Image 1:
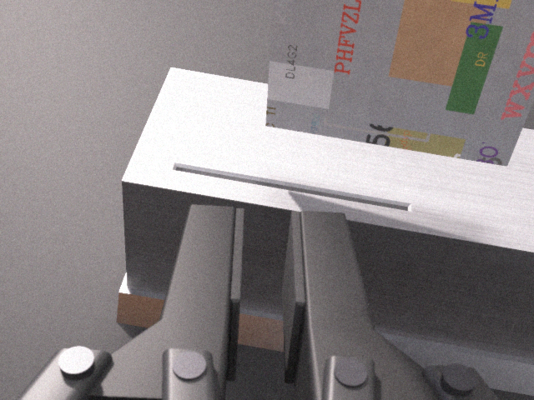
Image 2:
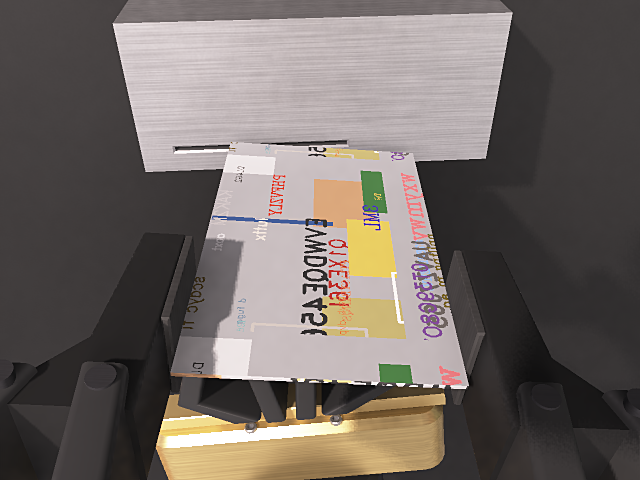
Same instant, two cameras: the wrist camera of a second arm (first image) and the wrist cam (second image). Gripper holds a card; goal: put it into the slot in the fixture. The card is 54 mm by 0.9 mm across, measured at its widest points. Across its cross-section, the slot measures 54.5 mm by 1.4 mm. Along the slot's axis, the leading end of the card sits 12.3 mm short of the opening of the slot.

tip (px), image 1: (383, 145)
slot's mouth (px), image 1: (292, 186)
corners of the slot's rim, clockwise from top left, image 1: (180, 165), (404, 204), (404, 208), (179, 169)
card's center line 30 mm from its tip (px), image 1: (411, 23)
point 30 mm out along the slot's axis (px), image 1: (313, 77)
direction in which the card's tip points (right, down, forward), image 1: [-0.05, 0.72, 0.69]
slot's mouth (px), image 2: (261, 146)
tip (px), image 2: (322, 148)
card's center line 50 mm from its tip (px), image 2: (321, 255)
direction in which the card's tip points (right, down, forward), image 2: [0.00, -0.61, 0.80]
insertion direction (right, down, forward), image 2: [-0.07, -0.61, 0.79]
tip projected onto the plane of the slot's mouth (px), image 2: (319, 129)
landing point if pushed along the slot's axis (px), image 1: (371, 185)
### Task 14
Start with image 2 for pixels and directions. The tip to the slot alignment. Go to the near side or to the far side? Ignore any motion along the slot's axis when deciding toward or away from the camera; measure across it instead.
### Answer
far side
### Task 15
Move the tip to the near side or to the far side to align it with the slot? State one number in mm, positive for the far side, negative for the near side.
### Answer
+5.4
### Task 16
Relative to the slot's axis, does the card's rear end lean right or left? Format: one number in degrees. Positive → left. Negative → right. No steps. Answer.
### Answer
+4
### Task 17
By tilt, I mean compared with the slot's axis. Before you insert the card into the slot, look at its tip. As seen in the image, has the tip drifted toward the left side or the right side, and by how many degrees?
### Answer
The right side, 4 degrees
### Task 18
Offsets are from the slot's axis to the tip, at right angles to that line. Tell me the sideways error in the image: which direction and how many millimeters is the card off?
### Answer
Right, 18.5 mm
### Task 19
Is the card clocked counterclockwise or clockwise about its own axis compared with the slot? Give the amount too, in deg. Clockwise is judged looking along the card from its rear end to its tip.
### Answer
clockwise, 4°
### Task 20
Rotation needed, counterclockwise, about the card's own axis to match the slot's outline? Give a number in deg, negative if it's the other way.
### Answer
+4
